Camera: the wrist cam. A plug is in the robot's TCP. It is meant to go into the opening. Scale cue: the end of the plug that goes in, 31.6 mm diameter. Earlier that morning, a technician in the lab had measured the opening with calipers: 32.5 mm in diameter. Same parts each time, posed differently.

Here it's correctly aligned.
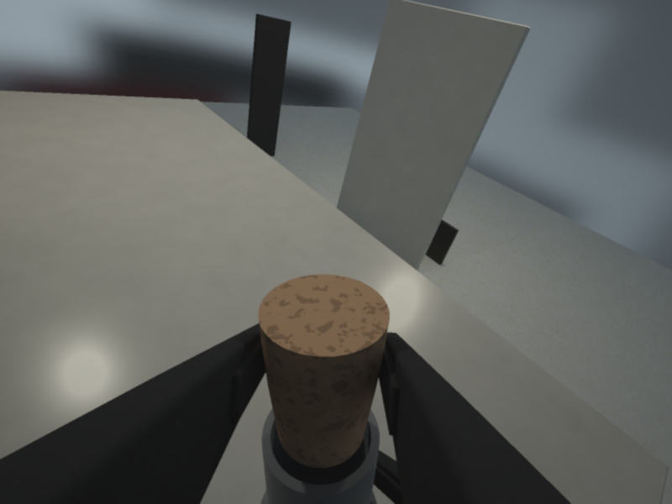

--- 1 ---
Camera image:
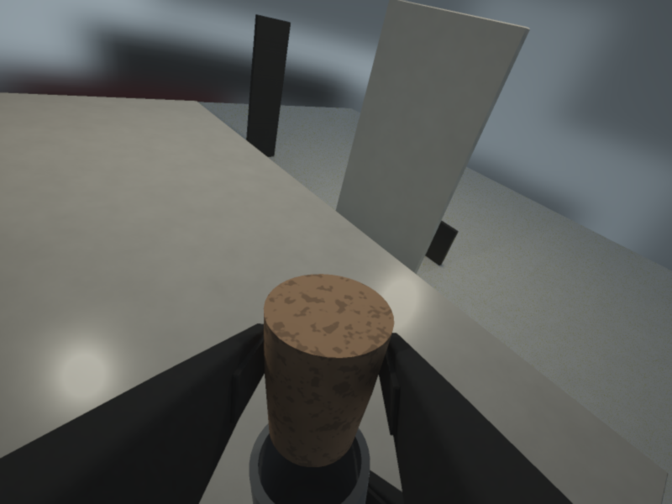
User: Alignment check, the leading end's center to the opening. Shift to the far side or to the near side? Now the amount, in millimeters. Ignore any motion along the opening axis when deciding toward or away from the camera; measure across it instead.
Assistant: 5 mm to the near side
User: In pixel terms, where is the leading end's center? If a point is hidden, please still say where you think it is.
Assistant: [312, 422]
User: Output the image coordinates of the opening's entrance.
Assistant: [310, 456]
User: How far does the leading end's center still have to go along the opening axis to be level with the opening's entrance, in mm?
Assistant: 9 mm

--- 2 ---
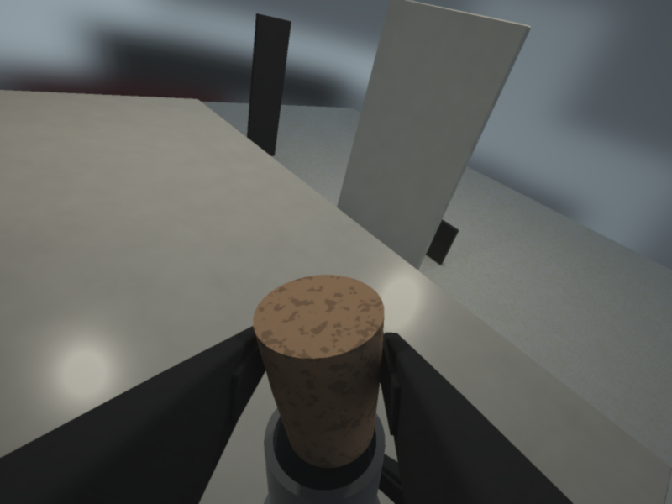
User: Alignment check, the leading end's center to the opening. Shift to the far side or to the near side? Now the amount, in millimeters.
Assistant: 3 mm to the near side
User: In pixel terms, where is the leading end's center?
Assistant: [330, 423]
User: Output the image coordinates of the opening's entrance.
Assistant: [325, 434]
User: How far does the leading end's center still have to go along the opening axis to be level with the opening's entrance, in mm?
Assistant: 2 mm

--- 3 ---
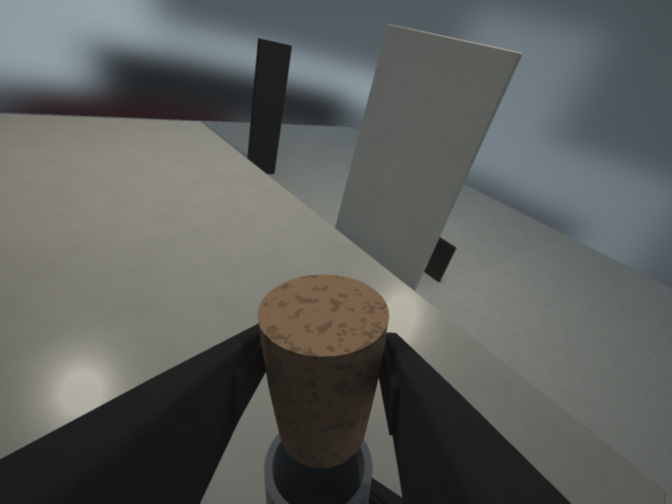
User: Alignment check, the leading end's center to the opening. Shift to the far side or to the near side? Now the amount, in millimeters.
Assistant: 2 mm to the far side
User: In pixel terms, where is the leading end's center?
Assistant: [322, 423]
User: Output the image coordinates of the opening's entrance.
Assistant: [318, 461]
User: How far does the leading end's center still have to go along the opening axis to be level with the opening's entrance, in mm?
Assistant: 22 mm

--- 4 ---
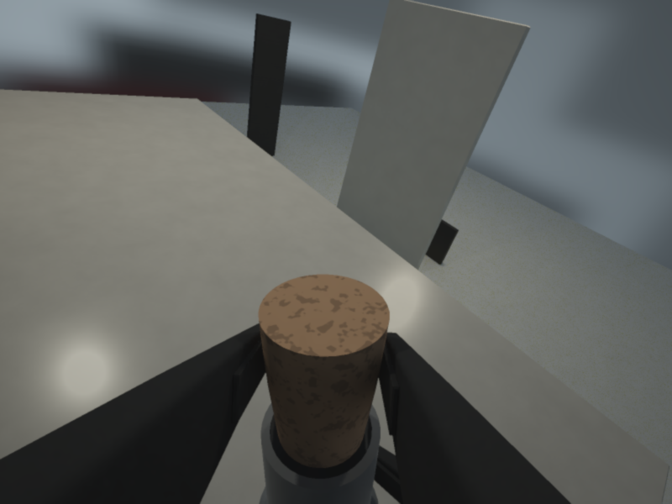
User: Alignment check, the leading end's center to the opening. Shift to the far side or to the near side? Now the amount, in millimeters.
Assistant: 0 mm
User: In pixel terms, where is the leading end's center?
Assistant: [321, 423]
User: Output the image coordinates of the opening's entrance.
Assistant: [321, 425]
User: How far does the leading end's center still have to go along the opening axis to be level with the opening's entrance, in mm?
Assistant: 1 mm
